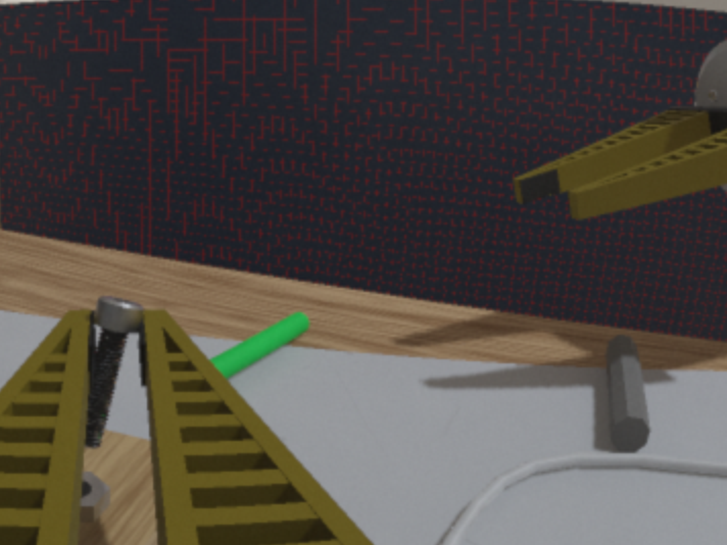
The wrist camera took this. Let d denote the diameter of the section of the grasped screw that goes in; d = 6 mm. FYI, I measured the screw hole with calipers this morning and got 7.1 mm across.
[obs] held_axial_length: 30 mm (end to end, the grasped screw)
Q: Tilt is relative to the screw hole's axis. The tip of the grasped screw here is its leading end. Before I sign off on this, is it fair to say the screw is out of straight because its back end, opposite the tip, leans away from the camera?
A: Yes

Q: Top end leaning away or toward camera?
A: away

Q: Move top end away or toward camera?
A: toward

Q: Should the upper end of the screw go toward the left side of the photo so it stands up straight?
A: Yes

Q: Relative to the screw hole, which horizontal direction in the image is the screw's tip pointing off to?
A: Left

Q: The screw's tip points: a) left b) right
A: a

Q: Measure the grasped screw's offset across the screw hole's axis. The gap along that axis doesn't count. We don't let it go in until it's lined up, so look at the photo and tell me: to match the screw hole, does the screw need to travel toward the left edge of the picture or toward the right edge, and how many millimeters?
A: Toward the left edge, 3 mm
